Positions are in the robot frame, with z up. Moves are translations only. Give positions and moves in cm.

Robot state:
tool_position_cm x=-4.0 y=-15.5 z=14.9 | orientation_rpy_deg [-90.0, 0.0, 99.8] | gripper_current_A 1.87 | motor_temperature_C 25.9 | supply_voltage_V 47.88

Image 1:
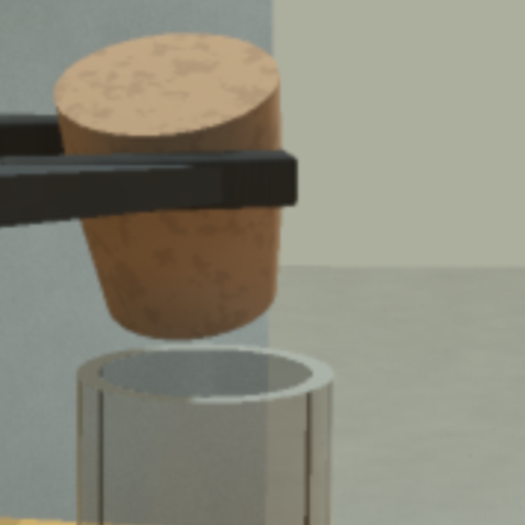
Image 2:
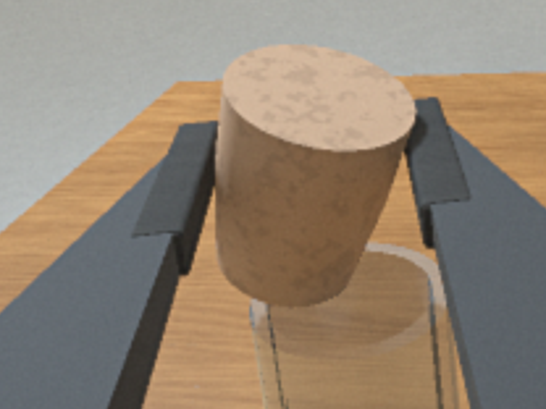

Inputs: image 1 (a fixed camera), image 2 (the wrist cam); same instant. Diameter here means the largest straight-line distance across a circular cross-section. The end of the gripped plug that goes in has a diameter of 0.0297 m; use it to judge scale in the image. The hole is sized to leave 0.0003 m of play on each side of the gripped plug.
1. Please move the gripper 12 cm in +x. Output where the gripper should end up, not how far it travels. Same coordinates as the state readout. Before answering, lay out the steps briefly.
Now at x=-4.0 y=-15.5 z=14.9
Move by x=12.0 y=0.0 z=0.0
x: -4.0 + 12.0 = 8.0
y: -15.5 + 0.0 = -15.5
z: 14.9 + 0.0 = 14.9
Answer: x=8.0 y=-15.5 z=14.9
